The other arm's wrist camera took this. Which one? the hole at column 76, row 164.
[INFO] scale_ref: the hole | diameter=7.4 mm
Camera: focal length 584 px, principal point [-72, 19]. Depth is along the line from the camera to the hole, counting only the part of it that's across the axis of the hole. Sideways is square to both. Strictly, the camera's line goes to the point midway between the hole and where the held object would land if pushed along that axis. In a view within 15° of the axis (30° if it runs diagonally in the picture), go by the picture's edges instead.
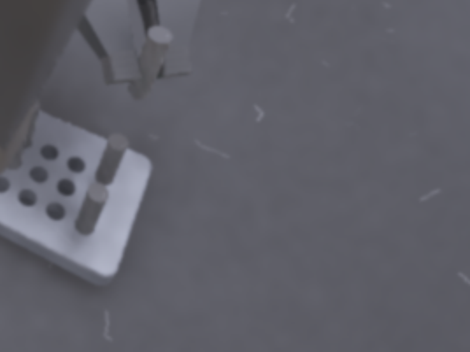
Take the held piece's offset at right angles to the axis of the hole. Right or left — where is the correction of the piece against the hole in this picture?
Left
